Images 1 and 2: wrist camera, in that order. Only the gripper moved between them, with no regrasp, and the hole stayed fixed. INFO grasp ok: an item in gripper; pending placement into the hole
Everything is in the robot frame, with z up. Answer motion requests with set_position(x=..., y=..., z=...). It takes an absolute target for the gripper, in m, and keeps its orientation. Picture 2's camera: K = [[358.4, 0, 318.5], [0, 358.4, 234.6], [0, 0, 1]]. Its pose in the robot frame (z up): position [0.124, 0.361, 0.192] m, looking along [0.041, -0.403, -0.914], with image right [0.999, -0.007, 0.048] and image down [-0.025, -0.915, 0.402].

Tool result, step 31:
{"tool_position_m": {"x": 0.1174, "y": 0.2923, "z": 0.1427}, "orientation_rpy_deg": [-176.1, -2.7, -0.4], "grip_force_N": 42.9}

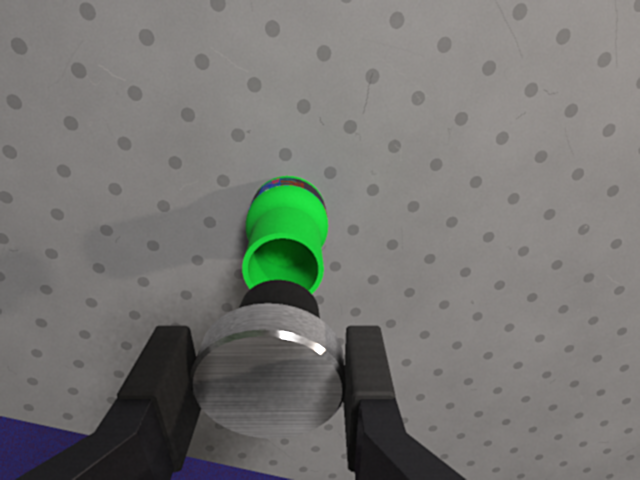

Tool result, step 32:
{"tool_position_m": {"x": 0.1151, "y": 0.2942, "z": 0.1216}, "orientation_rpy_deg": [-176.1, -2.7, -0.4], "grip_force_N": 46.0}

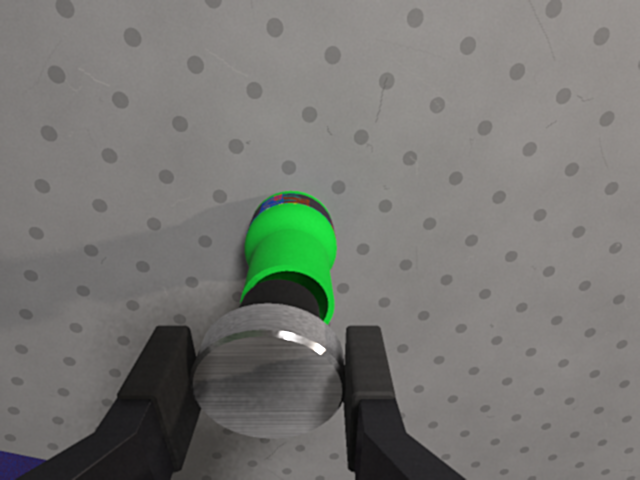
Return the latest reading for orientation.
[-176.1, -2.7, -0.4]

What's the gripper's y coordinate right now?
0.2942 m

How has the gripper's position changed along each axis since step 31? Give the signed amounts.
{"x": -0.0023, "y": 0.0019, "z": -0.0211}

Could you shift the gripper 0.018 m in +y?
set_position(x=0.1151, y=0.3122, z=0.1216)
